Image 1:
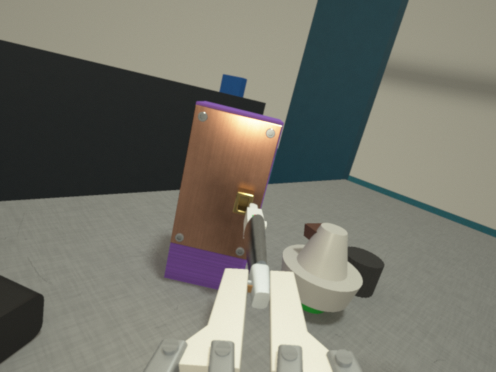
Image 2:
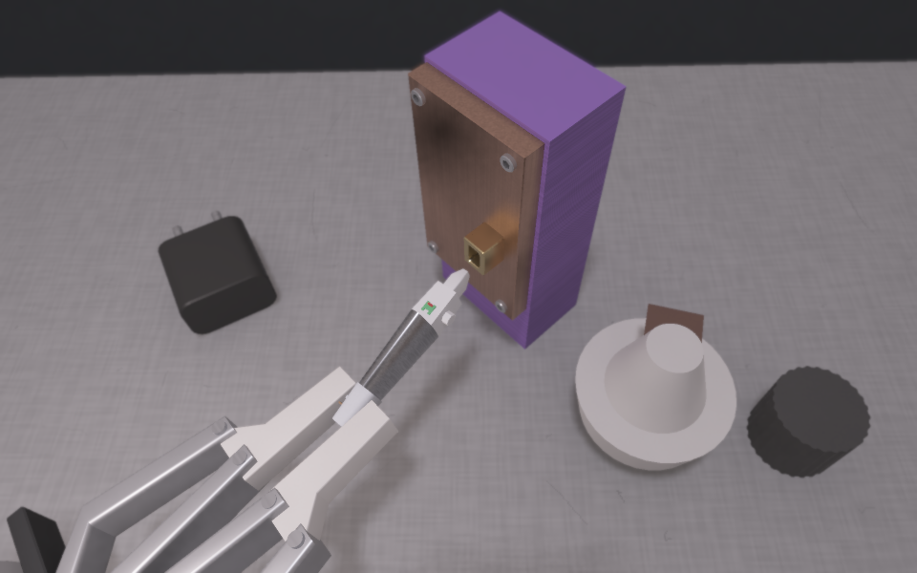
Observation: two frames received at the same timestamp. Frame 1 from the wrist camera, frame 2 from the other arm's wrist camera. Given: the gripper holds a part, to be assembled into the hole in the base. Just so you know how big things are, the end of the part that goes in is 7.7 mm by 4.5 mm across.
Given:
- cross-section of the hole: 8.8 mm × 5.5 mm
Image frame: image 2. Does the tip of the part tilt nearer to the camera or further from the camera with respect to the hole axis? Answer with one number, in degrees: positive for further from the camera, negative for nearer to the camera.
-8

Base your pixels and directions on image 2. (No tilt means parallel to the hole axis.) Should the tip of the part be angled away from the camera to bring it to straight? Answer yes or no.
yes

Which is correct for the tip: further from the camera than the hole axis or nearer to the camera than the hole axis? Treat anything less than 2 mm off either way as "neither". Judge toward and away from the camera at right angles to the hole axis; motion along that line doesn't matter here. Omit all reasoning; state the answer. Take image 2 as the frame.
Nearer

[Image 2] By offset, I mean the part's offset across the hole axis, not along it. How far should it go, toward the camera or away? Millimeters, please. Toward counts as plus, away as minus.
-4.7 mm

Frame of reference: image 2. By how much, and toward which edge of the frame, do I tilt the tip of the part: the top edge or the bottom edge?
13° toward the bottom edge

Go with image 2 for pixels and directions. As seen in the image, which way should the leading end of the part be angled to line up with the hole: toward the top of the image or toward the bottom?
bottom

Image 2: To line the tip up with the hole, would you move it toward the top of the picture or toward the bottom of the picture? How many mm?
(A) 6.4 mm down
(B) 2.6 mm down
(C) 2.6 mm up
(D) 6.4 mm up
C

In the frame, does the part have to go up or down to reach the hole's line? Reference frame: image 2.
It has to go up in the frame.
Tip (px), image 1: x=251, y=205
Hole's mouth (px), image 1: x=243, y=204
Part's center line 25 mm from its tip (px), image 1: x=254, y=235
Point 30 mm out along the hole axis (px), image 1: x=240, y=225
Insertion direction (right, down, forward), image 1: [0.04, -0.27, 0.96]
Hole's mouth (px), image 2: x=473, y=257
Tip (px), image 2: x=466, y=272
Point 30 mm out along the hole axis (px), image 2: x=406, y=308
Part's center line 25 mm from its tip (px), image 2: x=419, y=331
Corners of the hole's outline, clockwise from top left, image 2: x=467, y=244, x=479, y=254, x=479, y=269, x=468, y=259
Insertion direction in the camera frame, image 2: [0.73, -0.57, 0.36]
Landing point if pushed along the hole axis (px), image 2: x=482, y=259
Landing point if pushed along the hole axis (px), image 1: x=251, y=201
